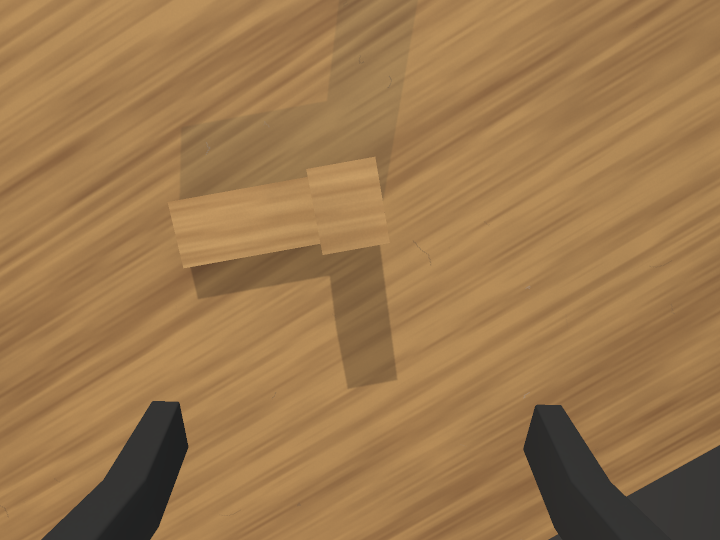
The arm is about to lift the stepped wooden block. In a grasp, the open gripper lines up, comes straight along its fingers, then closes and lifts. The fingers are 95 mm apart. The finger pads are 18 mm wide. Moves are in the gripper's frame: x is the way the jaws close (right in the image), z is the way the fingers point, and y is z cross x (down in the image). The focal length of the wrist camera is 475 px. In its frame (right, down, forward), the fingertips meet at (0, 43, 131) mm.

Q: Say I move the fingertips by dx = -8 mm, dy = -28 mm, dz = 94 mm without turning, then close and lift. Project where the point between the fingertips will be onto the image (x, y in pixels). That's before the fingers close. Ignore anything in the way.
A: (338, 206)

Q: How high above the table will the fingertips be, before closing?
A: 59 mm

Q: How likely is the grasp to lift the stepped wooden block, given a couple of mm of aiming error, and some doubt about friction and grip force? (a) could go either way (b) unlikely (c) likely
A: c

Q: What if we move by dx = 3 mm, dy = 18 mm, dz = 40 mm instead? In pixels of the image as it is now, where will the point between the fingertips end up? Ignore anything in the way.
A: (362, 378)

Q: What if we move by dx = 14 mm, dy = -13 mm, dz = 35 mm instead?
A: (401, 316)

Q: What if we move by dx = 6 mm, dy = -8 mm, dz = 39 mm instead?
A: (376, 322)

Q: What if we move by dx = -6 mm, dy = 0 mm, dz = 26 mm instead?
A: (337, 365)
